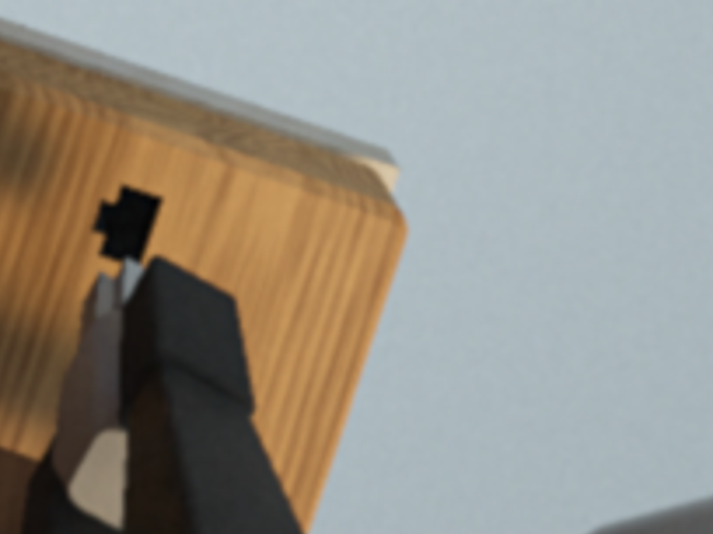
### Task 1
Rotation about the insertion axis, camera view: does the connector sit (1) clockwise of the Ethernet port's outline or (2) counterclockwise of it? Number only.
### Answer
1
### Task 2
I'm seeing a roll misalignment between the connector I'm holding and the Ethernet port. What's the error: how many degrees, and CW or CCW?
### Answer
10° CW
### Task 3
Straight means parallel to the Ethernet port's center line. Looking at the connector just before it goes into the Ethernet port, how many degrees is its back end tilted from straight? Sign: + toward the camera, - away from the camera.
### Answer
-3°
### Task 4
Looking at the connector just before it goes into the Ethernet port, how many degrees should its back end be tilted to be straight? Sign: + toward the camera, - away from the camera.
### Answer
+3°
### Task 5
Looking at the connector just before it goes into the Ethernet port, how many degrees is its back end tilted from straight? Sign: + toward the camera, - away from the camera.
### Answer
-3°
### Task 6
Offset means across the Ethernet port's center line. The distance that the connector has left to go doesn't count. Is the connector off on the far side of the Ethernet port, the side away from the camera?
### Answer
Yes
